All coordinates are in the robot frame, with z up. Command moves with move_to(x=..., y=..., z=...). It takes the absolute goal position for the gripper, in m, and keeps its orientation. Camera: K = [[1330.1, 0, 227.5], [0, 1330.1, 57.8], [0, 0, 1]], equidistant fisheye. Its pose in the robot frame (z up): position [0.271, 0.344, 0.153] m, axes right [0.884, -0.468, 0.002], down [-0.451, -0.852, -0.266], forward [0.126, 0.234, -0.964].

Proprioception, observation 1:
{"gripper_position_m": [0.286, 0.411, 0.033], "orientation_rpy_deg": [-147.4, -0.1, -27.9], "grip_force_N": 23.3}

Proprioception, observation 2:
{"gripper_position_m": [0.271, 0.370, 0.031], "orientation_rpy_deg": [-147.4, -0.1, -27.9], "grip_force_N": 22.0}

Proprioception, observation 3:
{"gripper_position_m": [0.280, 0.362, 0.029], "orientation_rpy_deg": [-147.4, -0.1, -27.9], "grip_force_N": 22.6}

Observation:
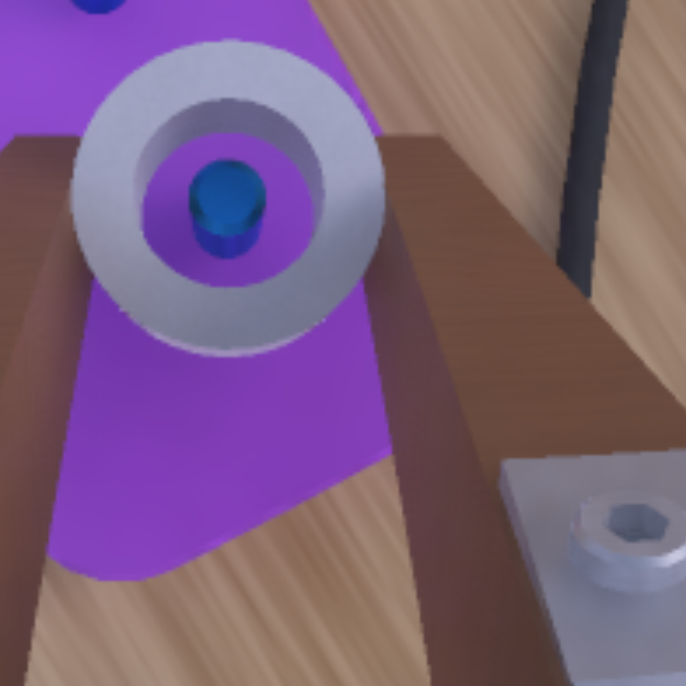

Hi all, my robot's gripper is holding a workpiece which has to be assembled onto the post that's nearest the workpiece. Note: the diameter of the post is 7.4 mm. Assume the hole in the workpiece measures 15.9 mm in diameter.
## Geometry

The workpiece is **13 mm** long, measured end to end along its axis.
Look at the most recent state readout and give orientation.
[-147.4, -0.1, -27.9]

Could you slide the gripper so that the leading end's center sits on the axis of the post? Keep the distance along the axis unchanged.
move_to(x=0.281, y=0.364, z=0.029)

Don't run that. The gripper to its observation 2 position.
move_to(x=0.271, y=0.370, z=0.031)
